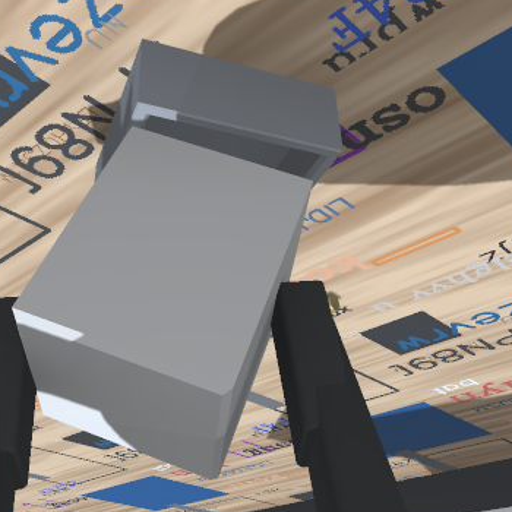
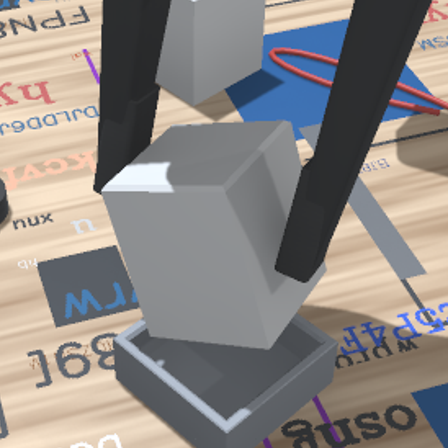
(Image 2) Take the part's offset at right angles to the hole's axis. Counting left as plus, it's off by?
-3.8 mm
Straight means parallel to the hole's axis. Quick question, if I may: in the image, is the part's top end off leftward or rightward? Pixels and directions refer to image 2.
It is off 16° leftward.
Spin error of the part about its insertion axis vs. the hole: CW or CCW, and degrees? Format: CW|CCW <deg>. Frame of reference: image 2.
CCW 18
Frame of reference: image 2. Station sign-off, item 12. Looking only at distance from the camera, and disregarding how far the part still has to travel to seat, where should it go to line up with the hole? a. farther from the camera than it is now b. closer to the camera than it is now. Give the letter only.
b
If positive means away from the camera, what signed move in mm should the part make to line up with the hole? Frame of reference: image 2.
-4.2 mm
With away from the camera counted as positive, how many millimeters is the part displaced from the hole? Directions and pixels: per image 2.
4.2 mm
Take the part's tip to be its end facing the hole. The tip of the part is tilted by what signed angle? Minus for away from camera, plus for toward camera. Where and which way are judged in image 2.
+15°
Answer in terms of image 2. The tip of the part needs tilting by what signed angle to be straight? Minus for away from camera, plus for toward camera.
-15°
